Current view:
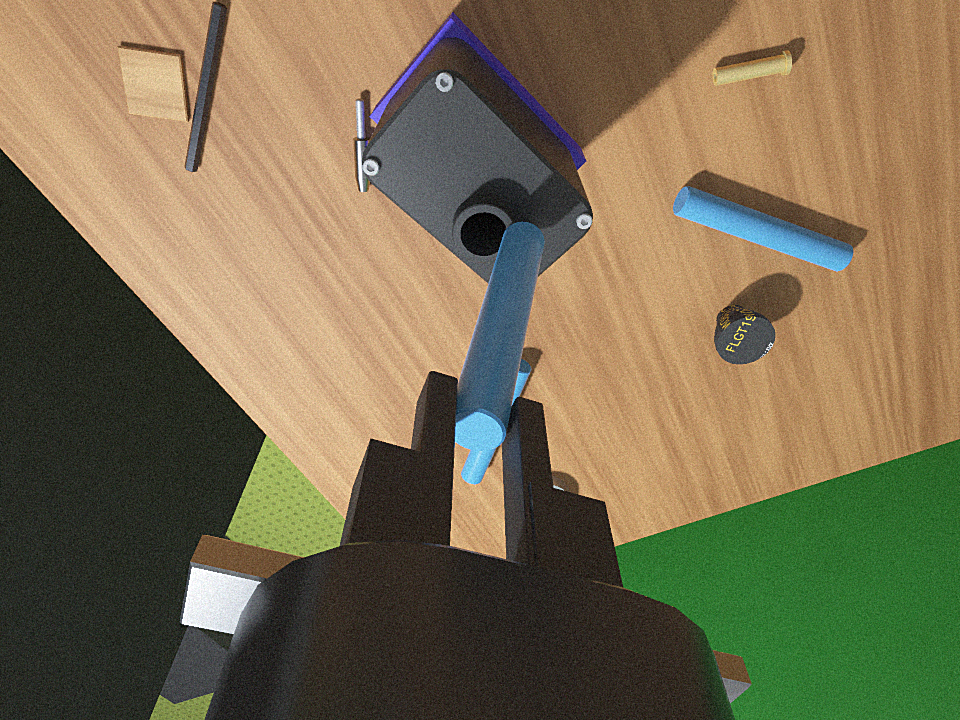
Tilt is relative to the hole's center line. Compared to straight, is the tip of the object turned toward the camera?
Yes
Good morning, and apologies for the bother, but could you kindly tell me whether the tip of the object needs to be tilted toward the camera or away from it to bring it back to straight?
Away
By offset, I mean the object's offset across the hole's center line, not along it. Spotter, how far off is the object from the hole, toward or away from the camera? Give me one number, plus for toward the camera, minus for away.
-2.7 mm
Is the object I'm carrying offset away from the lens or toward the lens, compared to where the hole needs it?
It's offset away from the lens.
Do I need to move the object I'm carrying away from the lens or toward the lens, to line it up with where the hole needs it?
I need to move it toward the lens.
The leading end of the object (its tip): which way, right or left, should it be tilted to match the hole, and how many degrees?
Left, 10°
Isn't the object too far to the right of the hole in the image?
Yes
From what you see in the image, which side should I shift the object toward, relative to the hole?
The left
